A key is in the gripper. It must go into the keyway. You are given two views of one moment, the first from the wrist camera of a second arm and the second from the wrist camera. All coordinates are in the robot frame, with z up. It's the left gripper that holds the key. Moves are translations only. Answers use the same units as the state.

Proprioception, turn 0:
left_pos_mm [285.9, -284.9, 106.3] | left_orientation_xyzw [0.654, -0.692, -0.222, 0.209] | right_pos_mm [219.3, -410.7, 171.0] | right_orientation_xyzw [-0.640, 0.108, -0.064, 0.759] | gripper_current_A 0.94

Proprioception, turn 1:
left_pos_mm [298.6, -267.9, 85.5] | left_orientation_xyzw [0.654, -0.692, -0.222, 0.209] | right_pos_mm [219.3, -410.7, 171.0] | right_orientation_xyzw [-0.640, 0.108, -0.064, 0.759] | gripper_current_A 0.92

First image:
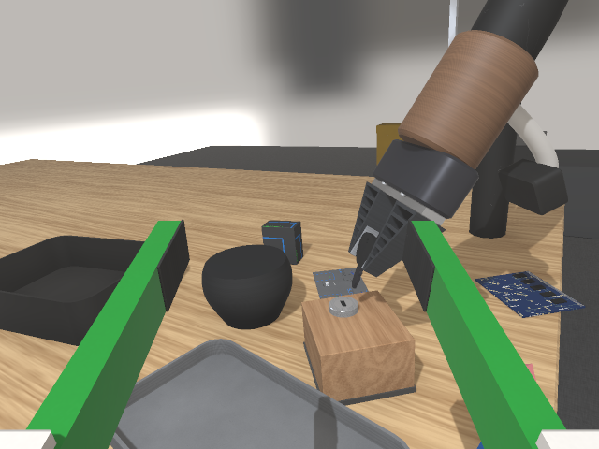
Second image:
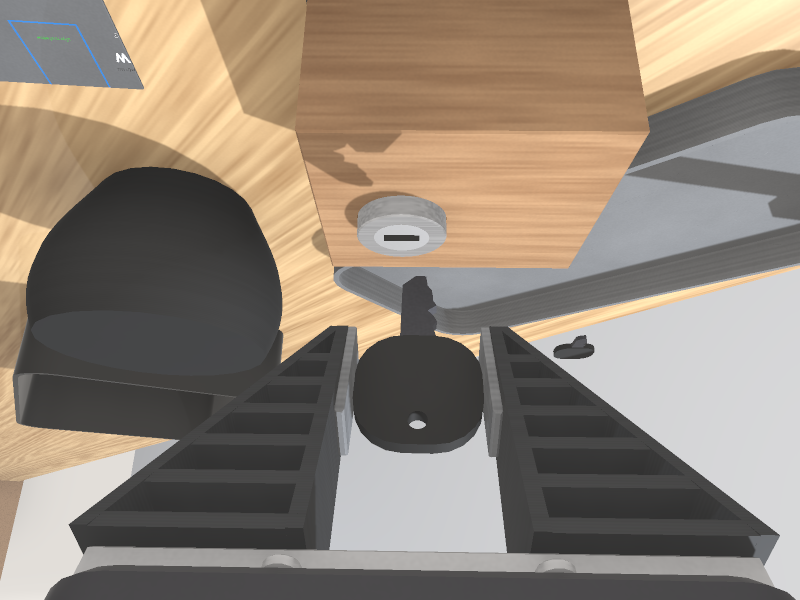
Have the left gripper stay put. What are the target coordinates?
[298.6, -267.9, 85.5]

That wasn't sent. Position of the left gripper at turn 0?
[285.9, -284.9, 106.3]

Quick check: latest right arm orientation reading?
[-0.640, 0.108, -0.064, 0.759]
